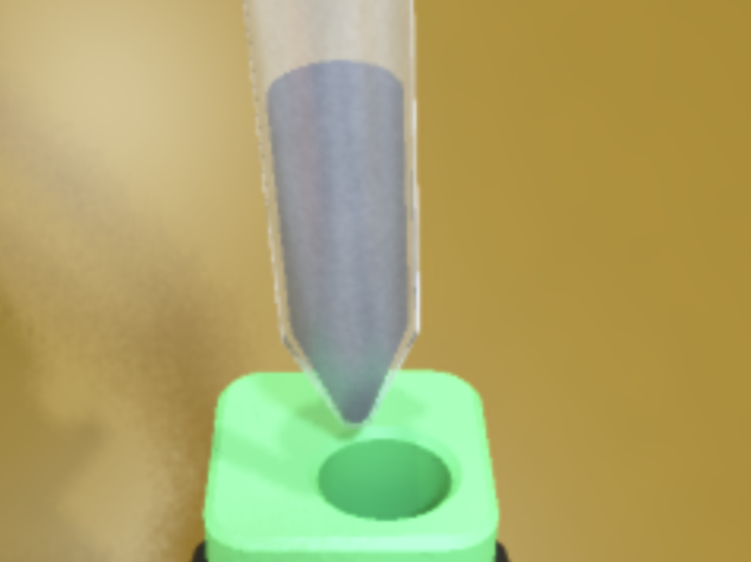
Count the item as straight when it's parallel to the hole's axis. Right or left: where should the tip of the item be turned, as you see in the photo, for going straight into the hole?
left
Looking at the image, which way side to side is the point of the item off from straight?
Right
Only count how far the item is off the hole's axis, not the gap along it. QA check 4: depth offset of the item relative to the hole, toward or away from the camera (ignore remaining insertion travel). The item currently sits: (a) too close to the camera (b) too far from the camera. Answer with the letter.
b
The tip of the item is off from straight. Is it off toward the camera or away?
away
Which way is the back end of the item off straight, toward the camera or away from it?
Toward the camera, by 7°.
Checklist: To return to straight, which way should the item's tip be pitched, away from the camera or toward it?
The tip should be pitched 7° toward the camera.
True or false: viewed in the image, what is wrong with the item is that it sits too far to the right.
False
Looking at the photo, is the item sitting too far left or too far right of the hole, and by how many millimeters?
Too far left, 3.6 mm
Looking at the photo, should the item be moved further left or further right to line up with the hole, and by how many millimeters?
Further right, 3.6 mm
